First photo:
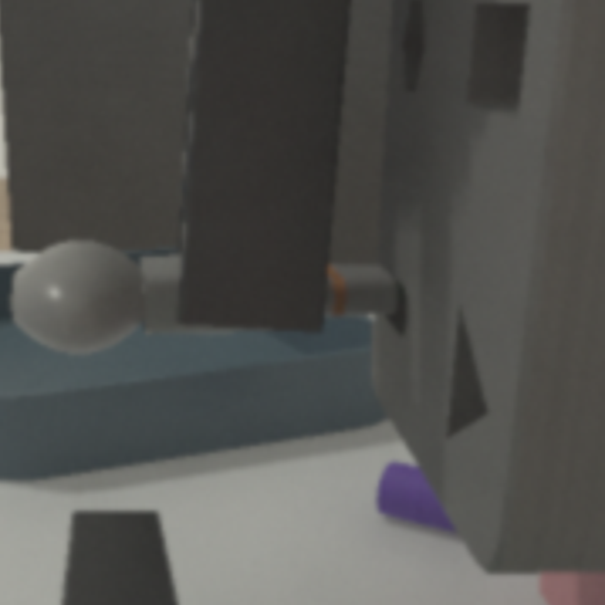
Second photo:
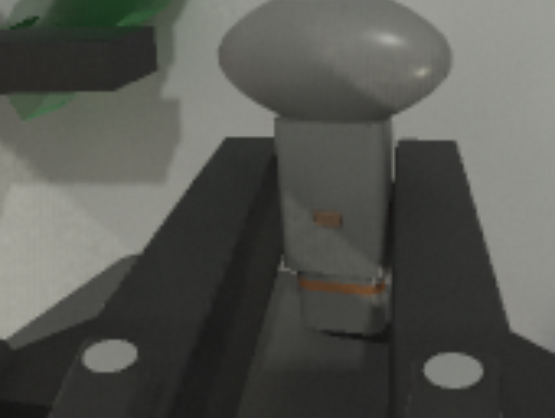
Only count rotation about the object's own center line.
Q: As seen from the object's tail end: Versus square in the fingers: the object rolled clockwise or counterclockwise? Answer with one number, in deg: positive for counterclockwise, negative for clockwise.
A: -12.9
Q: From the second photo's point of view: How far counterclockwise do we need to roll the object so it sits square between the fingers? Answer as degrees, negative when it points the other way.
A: 12.9
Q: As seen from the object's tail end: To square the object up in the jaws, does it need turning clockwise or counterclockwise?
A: counterclockwise
